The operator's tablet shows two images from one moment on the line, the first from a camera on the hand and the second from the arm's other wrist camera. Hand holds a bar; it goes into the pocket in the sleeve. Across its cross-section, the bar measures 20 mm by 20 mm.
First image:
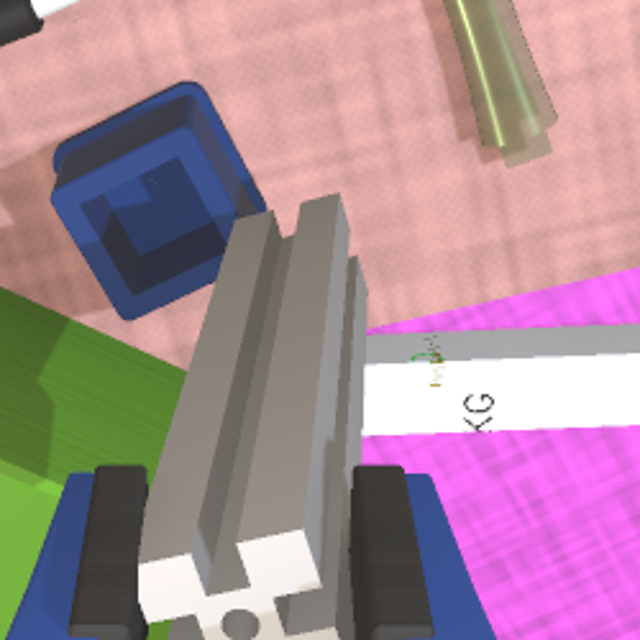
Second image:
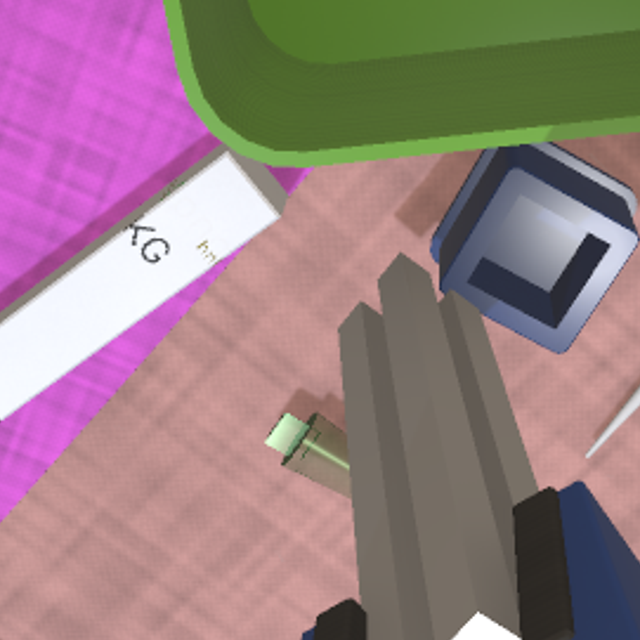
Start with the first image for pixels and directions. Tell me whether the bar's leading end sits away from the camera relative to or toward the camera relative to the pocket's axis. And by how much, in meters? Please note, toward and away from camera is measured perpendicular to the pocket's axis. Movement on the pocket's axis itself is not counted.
Away, 0.0043 m
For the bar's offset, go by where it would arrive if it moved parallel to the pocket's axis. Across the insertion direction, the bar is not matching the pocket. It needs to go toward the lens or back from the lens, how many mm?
Toward the lens, 4.3 mm.
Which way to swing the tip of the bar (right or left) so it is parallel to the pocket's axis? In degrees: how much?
Left, 5 deg
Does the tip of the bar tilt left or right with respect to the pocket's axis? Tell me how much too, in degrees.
Right, 5 deg
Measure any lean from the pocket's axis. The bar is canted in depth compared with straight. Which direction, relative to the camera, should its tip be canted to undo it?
Toward the camera
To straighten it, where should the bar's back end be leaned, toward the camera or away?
It should be leaned away from the camera.
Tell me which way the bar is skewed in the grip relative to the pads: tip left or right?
Right
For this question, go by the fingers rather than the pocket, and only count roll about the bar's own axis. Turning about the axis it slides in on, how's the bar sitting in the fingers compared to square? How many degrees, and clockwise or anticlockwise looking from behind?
17 degrees anticlockwise
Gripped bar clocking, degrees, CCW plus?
+17°
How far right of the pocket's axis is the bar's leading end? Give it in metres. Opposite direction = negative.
+0.0274
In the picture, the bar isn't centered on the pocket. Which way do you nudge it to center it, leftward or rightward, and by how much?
Leftward, 27.4 mm
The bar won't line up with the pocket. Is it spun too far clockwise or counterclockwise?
It's spun 10° too far clockwise.
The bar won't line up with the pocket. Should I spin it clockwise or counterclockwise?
Spin it 10° counterclockwise.
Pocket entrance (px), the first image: (155, 227)
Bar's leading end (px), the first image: (302, 255)
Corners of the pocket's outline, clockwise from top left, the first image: (79, 205), (178, 156), (230, 250), (133, 296)
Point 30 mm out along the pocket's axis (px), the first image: (145, 292)
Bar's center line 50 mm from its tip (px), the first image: (284, 363)
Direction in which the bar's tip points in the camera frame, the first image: [0.10, -0.40, 0.91]
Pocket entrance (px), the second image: (538, 263)
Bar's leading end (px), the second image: (408, 318)
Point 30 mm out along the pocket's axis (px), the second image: (548, 325)
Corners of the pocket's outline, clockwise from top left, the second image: (520, 194), (611, 244), (555, 330), (466, 282)
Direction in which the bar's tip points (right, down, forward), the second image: [-0.11, -0.46, 0.88]
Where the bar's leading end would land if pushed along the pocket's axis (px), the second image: (409, 315)
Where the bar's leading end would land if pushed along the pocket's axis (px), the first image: (301, 252)
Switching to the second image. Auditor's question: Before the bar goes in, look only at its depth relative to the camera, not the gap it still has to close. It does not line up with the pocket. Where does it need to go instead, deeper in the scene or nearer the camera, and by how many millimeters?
Nearer the camera, 9.8 mm
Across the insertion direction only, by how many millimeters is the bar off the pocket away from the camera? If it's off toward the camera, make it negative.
+9.8 mm
